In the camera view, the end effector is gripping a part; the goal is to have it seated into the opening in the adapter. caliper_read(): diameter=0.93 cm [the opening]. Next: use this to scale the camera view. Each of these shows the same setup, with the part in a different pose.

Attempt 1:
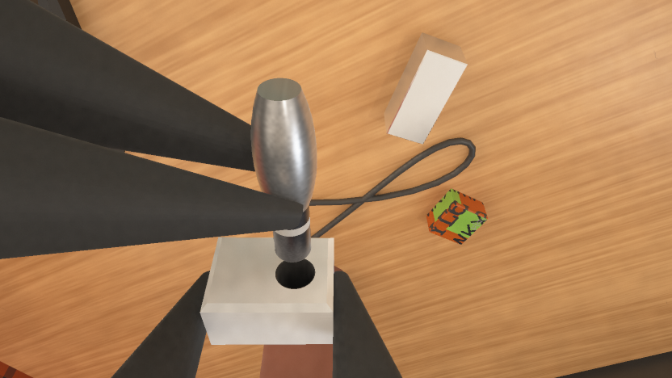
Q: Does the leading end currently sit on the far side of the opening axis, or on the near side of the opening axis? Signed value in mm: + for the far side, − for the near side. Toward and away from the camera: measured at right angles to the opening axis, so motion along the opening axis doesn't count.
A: 0.0
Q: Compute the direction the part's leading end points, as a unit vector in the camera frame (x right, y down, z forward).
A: [-0.04, 0.71, 0.70]

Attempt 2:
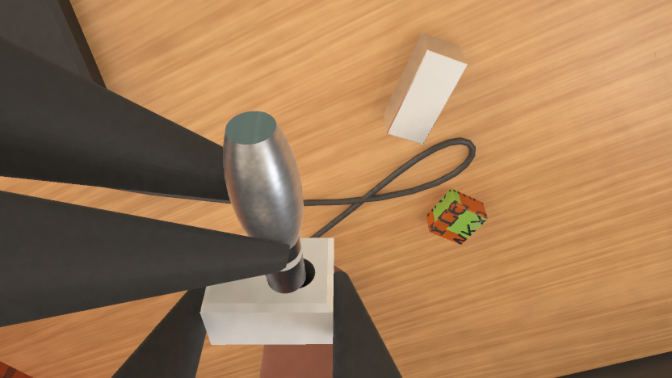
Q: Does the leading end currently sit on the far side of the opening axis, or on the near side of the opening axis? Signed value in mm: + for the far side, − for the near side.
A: -9.5
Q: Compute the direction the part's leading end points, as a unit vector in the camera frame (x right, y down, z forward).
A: [0.01, 0.64, 0.77]

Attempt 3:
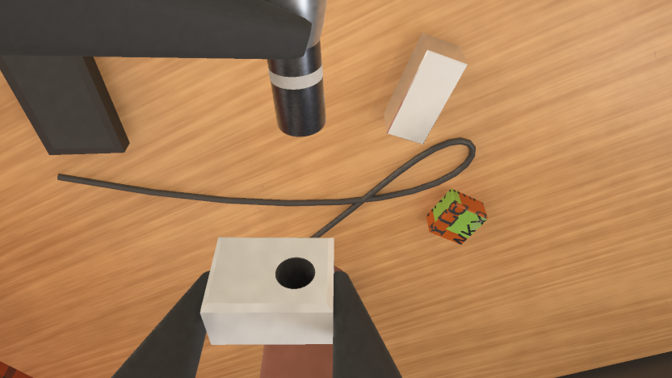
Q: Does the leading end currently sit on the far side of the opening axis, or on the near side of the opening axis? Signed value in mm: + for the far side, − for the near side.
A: -4.2
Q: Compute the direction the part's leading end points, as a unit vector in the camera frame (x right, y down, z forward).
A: [0.01, 0.71, 0.70]

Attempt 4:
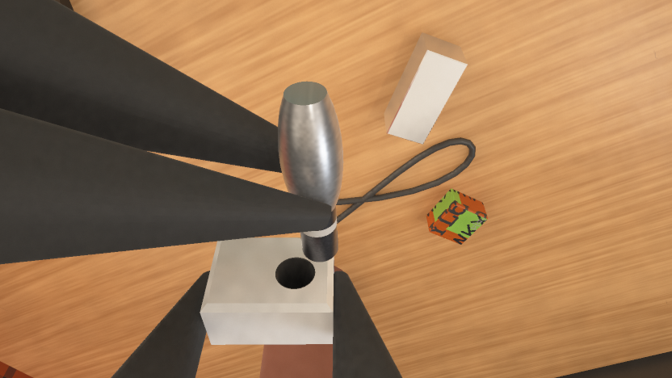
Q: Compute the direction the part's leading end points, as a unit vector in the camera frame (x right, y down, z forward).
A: [0.01, 0.70, 0.72]

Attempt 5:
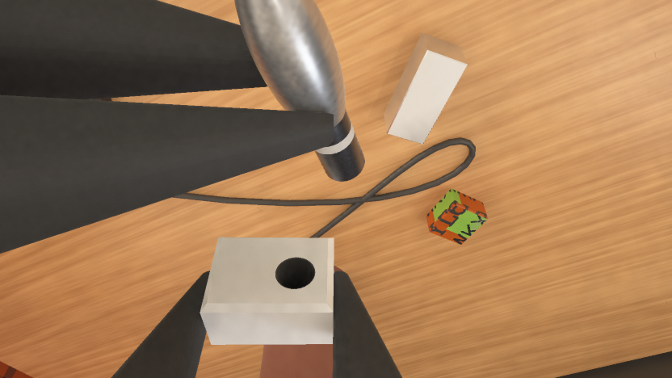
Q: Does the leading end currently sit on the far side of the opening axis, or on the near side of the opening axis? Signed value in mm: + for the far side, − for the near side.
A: 1.0
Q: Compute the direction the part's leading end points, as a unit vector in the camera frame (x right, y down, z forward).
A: [0.25, 0.53, 0.81]

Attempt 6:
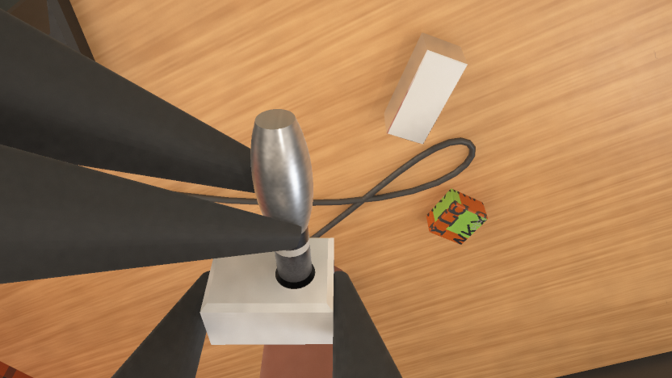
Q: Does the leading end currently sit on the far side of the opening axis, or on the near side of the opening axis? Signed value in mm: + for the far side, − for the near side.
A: 0.0
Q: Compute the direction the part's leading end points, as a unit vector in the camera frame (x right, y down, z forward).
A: [0.00, 0.76, 0.65]

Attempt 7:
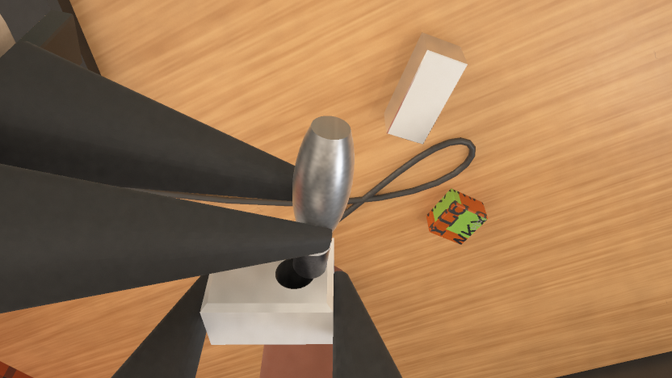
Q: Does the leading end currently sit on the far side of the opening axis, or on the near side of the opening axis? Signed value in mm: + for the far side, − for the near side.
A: 1.3
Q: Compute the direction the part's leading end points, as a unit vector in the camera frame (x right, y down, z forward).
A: [-0.17, 0.70, 0.70]

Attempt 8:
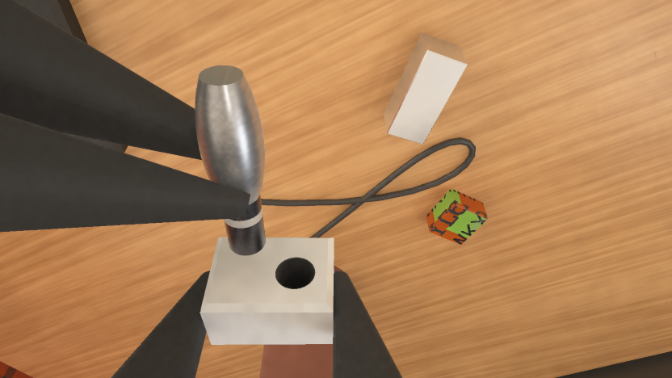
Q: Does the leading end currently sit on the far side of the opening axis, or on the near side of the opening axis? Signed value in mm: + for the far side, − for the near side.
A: 3.0
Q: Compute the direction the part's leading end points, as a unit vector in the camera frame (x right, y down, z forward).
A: [-0.05, 0.74, 0.67]
